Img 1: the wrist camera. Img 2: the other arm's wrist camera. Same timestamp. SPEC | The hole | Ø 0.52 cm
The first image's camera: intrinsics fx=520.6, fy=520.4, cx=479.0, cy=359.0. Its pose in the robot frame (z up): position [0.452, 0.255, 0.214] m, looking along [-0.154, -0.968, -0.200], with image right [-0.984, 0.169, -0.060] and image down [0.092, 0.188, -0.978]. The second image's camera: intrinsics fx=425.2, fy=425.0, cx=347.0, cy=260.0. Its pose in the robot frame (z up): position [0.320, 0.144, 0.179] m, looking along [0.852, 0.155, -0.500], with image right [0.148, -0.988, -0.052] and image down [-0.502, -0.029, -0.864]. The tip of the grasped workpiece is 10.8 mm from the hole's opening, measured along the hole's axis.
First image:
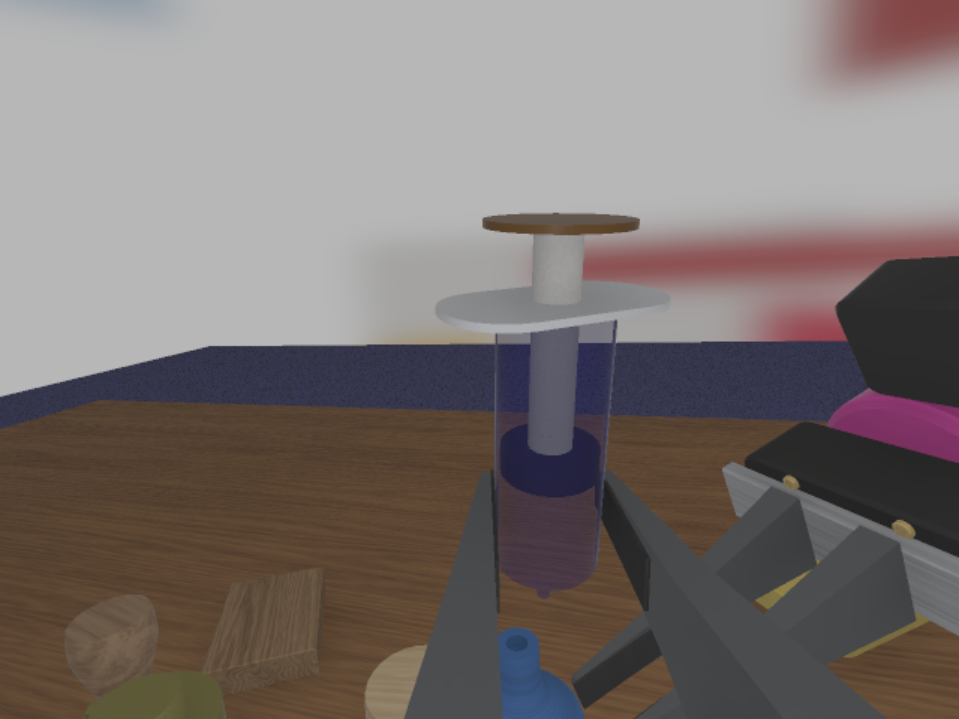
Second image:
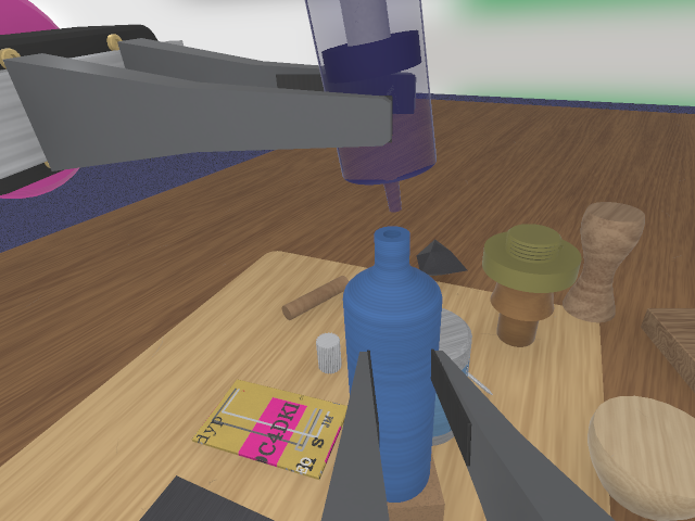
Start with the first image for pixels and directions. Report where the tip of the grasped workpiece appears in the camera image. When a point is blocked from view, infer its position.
(543, 593)

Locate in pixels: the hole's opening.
(516, 643)

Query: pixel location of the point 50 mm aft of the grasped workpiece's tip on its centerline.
(551, 400)

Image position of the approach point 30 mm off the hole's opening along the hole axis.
(510, 527)

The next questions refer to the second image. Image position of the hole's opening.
(392, 233)

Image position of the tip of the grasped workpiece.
(395, 209)

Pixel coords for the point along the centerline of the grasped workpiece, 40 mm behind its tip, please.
(369, 40)

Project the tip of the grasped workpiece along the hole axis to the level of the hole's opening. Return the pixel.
(395, 246)

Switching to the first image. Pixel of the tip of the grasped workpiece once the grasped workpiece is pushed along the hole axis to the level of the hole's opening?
(545, 633)

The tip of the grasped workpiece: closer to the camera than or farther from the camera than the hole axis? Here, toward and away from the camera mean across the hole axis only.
farther

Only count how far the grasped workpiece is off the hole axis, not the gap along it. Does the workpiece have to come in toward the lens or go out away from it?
in

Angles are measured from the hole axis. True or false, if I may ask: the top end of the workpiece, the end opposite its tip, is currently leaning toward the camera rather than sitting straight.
True

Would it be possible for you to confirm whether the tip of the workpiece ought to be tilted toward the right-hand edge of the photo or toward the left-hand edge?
It ought to be tilted toward the right-hand edge.

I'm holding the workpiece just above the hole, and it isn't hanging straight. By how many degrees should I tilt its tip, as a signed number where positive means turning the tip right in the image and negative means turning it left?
3°

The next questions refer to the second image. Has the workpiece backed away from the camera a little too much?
No

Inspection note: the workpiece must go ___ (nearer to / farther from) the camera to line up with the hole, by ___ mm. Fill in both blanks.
Farther from, 7.4 mm
